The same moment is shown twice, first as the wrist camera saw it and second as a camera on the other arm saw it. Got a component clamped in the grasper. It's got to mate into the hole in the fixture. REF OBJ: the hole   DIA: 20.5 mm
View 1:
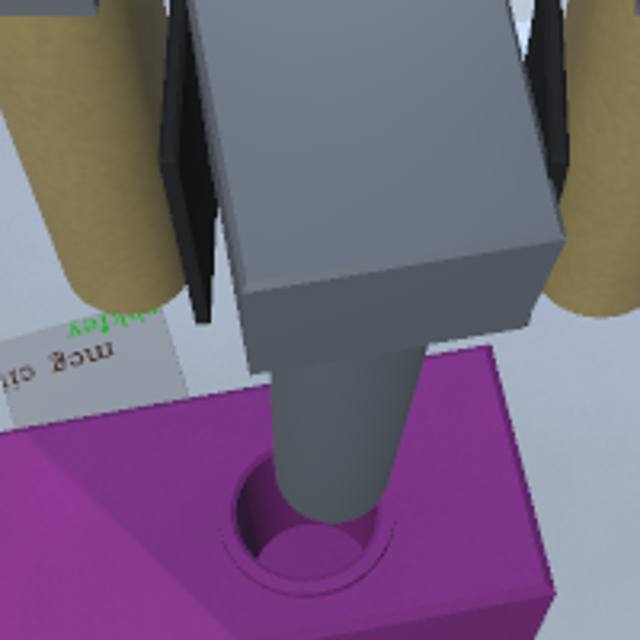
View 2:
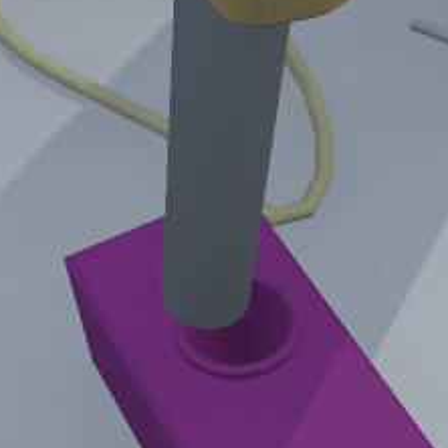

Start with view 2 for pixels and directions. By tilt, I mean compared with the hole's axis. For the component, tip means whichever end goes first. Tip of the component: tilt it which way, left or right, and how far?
7° to the right
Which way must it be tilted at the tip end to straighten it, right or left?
right
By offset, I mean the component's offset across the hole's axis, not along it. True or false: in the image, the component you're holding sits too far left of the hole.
True
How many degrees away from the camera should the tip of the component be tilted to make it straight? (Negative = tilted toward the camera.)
4°
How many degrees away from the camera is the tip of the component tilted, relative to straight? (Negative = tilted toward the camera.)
-4°
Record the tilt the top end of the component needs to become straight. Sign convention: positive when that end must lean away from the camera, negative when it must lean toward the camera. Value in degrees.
-4°
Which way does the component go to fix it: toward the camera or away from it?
Toward the camera, 2.6 mm.
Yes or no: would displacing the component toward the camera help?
Yes
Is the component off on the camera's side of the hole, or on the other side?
the other side
